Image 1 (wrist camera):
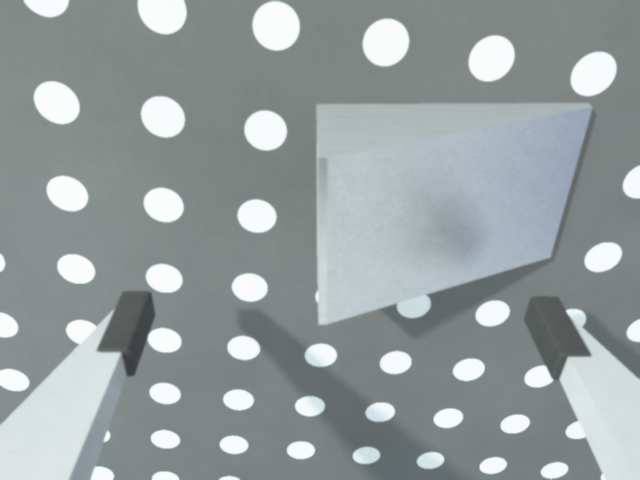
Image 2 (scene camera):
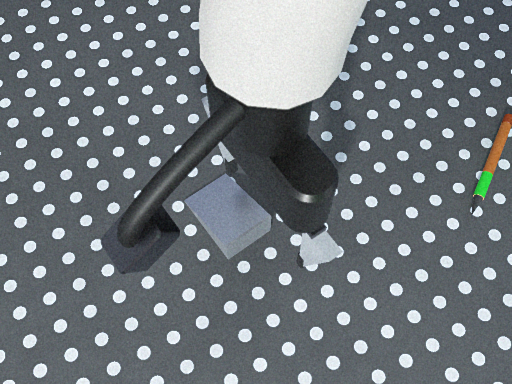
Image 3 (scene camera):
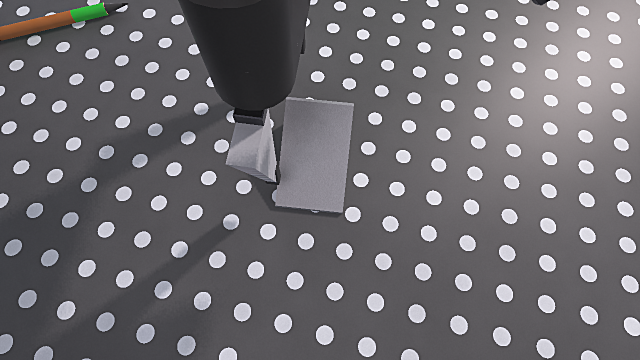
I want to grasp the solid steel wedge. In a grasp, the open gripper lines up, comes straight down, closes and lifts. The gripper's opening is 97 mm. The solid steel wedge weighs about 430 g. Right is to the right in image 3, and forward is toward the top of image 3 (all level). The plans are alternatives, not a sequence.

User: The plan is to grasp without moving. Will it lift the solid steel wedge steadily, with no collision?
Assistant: No.

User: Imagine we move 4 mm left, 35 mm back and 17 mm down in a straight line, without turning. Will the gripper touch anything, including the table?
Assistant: No

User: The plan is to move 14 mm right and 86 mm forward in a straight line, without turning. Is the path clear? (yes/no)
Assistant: no
